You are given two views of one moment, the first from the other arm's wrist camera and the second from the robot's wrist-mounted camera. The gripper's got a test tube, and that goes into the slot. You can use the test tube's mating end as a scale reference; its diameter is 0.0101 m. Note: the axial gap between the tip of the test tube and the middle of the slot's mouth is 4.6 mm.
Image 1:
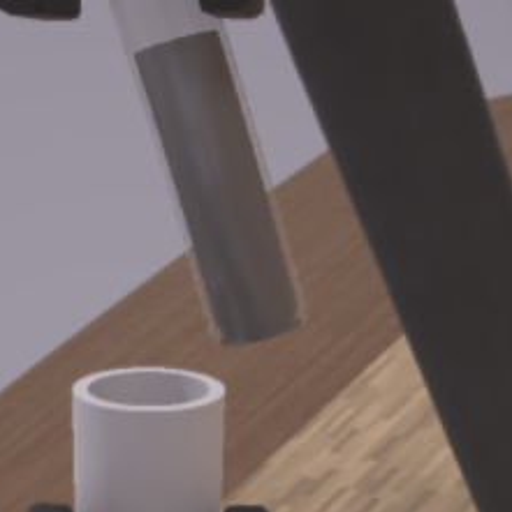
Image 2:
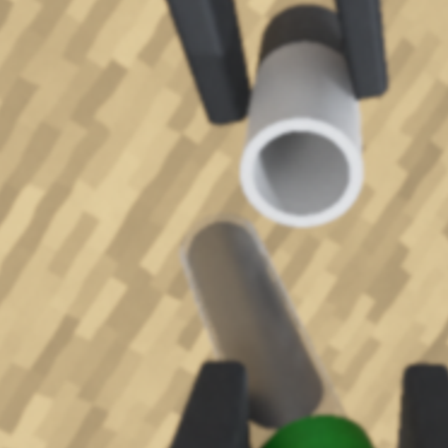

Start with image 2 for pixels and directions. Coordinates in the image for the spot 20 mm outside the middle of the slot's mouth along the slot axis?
(296, 261)
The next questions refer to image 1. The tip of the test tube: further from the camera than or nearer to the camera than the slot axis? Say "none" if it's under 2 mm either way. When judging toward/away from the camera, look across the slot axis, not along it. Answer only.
further
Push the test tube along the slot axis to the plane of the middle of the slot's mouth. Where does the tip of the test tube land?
(259, 374)
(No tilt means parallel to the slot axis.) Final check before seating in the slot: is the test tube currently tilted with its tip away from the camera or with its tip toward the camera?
It is tilted with its tip 2° toward the camera.
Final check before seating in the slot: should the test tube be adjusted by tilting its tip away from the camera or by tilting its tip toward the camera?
It should be adjusted by tilting its tip 2° away from the camera.
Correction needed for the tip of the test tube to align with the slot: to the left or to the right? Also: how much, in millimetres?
left, 11.2 mm
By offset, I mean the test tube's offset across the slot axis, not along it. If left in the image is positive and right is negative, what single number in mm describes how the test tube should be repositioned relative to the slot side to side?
+11.2 mm
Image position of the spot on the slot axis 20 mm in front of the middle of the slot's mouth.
(149, 186)
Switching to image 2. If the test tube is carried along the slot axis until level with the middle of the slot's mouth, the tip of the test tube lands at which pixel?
(221, 226)
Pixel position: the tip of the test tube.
(218, 245)
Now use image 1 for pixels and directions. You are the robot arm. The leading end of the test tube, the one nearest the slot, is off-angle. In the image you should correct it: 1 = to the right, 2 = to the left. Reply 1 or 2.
2
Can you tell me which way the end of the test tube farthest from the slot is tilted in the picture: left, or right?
Left
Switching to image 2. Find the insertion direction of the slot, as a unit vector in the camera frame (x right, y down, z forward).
[0.04, -0.63, 0.78]
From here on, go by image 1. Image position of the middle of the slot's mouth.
(148, 387)
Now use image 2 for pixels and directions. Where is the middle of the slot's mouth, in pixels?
(301, 174)
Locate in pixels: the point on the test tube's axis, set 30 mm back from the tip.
(281, 392)
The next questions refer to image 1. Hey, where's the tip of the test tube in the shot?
(261, 331)
